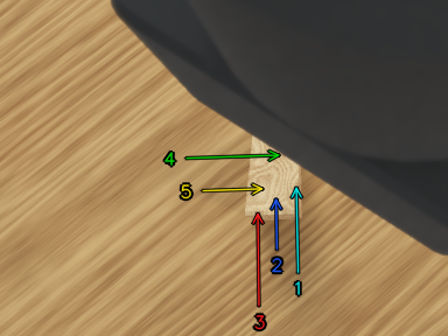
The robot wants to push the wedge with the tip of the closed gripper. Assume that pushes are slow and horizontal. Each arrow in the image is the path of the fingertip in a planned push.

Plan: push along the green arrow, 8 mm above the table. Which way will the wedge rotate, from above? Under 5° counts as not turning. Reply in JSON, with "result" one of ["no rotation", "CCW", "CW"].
{"result": "CW"}
